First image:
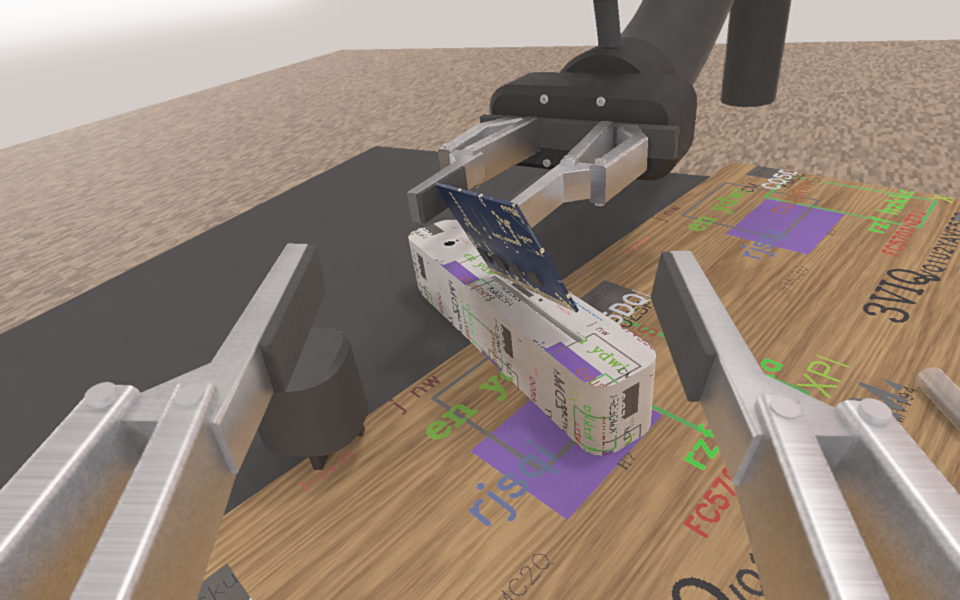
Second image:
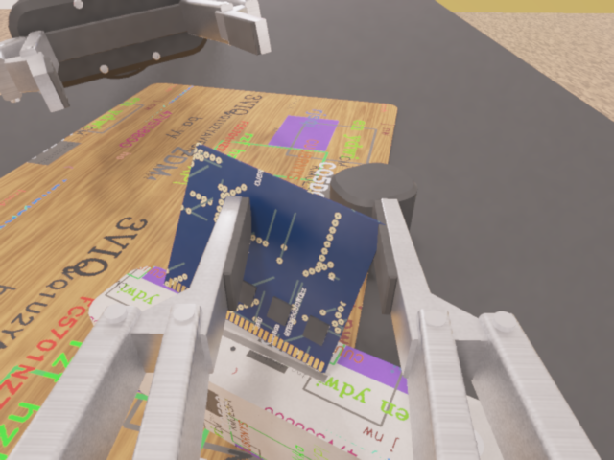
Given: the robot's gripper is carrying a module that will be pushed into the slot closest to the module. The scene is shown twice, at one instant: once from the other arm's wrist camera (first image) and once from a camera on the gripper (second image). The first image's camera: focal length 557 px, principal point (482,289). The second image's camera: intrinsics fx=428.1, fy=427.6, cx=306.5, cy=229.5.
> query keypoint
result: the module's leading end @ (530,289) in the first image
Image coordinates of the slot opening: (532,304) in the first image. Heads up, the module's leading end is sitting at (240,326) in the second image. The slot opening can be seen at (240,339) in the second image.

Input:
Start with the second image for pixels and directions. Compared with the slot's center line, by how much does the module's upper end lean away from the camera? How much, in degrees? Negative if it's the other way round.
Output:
+12
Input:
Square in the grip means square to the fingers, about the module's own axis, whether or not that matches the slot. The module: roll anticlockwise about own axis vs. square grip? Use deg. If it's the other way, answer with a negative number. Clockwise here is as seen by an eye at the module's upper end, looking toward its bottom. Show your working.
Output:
Across its bottom, its midline runs from (167,285) to (321,371)
Square in the fingers, that would run from (149,300) to (327,350)
So it's rolled about 22° clockwise
So: -22
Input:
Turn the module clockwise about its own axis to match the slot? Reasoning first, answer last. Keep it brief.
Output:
Across its bottom, its midline runs from (167,285) to (321,371)
Matched to the slot, that would run from (169,284) to (320,373)
So it's rolled about 2° anticlockwise
So: Yes
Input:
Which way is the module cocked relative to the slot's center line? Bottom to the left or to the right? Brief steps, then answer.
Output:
Bottom at (240,326)
50 mm back along its center line: (280,198)
If it were straight, that would be at (225,211)
The difference has a component of 58.1 px to the right
At about 3.31 px/mm, that's 58.1 / 3.31 = 17.6 mm
Its upper end leans asin(17.6 / 50) = 21° that way, so its bottom points to the left
So: Left
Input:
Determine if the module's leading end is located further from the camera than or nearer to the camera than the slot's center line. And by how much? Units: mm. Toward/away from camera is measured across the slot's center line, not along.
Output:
Nearer, 0.5 mm
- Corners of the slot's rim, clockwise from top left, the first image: (489,275), (494,273), (583,338), (577,341)
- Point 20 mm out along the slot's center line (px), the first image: (529,267)
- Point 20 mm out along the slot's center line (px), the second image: (236,301)
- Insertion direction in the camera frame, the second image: [-0.01, 0.80, 0.60]
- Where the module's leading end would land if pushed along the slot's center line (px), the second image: (242,340)
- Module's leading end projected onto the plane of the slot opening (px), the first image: (531,303)
